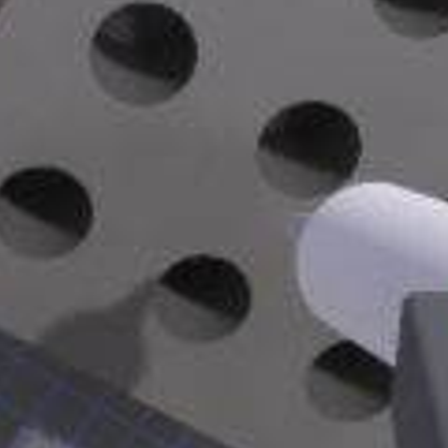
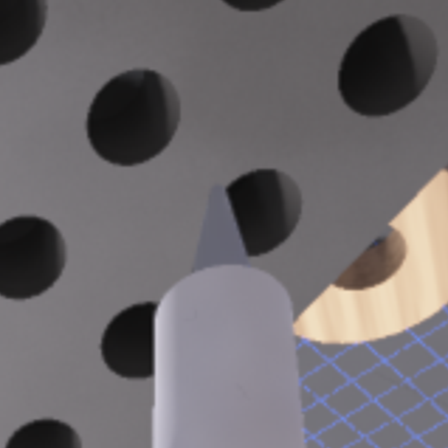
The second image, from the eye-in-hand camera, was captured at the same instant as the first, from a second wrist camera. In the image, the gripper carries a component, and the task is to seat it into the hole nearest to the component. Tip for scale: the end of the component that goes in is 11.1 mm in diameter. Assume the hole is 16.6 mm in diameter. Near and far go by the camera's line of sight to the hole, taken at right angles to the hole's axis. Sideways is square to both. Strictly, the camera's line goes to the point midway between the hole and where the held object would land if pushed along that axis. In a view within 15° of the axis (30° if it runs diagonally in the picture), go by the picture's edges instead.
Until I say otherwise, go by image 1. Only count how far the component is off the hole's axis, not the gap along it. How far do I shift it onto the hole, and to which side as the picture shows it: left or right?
5.9 mm to the right
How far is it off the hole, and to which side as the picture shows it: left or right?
5.9 mm to the left
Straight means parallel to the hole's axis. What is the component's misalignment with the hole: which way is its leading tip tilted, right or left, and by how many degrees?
Left, 14 degrees
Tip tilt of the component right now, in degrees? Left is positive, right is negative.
+14°
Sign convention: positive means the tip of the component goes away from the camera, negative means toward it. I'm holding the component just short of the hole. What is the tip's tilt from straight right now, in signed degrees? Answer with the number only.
12
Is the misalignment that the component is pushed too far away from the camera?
No
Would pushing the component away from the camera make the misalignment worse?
No
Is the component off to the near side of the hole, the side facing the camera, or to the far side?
near
